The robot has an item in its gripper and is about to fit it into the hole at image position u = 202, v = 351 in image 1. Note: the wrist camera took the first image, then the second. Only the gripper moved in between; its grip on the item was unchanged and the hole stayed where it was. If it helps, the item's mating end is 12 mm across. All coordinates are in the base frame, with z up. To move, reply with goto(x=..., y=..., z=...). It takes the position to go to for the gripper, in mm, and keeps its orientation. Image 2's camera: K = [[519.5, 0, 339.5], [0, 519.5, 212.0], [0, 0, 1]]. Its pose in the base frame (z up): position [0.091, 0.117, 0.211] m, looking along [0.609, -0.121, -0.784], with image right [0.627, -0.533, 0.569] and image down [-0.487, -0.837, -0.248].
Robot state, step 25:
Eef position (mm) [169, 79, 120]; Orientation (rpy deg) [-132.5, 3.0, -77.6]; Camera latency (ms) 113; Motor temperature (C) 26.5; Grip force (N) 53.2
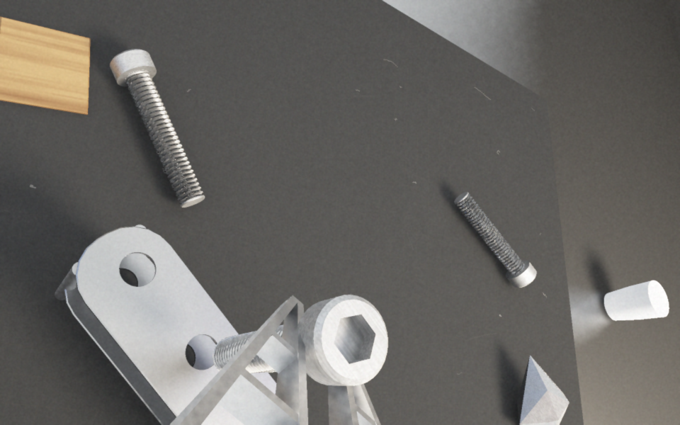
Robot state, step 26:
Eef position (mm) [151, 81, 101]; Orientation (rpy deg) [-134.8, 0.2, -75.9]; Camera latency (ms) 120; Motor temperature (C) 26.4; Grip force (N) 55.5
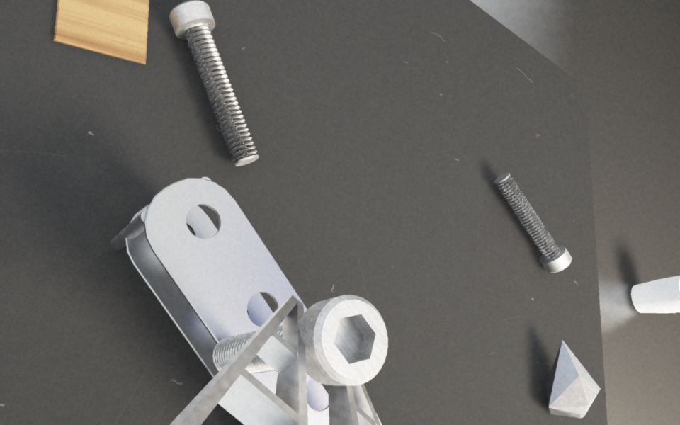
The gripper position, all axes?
[151, 81, 101]
